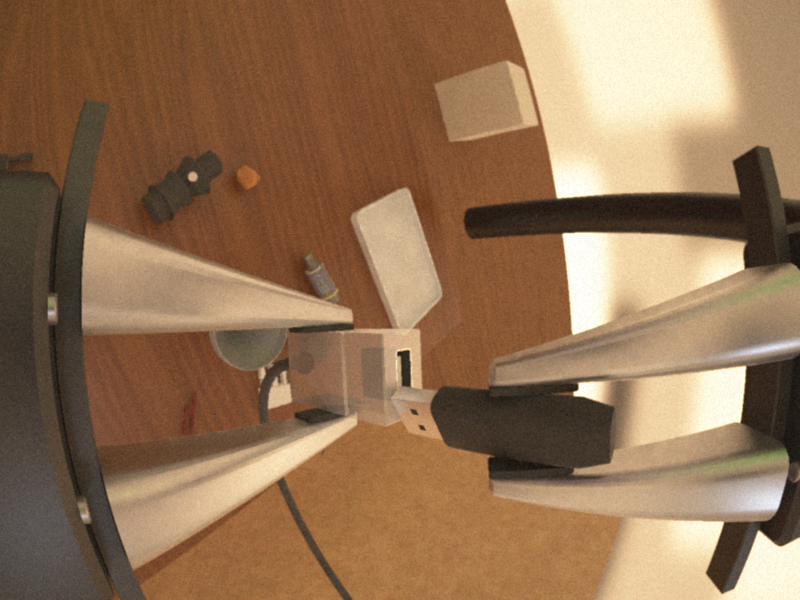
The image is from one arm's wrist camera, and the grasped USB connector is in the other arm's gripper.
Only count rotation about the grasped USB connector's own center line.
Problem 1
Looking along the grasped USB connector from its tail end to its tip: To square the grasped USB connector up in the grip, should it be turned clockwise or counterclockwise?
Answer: Clockwise
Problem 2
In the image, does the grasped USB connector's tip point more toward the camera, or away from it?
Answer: Away
